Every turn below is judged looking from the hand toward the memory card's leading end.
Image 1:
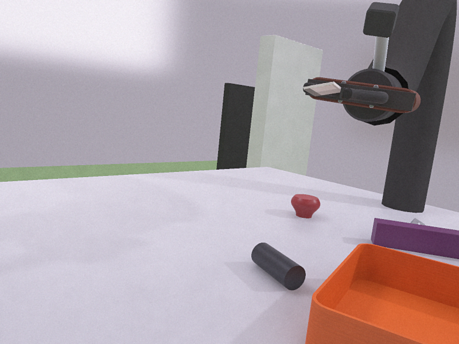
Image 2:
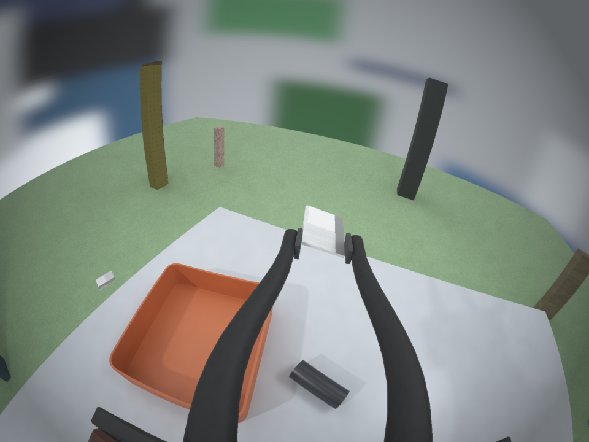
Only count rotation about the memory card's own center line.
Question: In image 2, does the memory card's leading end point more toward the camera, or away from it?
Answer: away
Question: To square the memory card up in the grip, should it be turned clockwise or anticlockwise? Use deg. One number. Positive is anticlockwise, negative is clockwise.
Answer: 17
